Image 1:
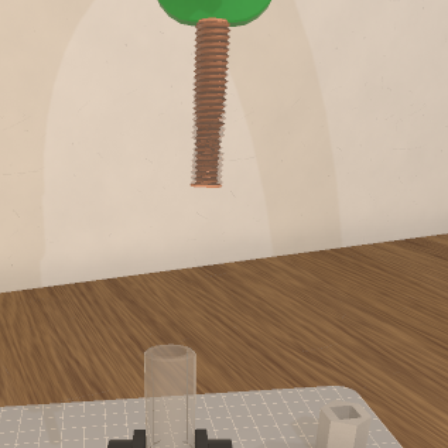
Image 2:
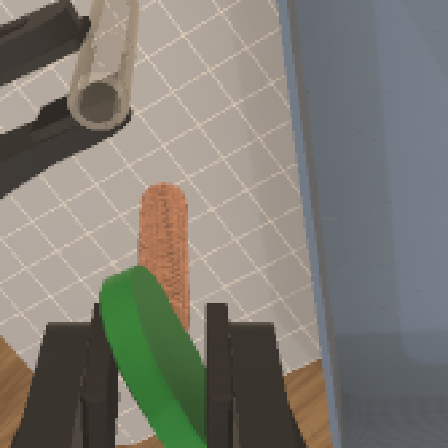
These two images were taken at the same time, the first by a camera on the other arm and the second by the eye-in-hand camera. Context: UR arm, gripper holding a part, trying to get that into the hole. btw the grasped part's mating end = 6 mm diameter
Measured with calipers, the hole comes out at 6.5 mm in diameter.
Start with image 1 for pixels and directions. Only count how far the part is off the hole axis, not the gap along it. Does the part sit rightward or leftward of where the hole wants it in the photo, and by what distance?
Rightward, 6.6 mm
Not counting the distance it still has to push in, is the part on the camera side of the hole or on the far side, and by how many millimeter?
On the far side, 7.9 mm.
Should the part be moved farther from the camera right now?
No
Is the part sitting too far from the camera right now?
Yes
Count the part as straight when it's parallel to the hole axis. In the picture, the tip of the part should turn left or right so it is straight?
right
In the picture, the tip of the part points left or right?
left
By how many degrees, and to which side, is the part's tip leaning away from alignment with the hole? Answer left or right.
2 degrees, left
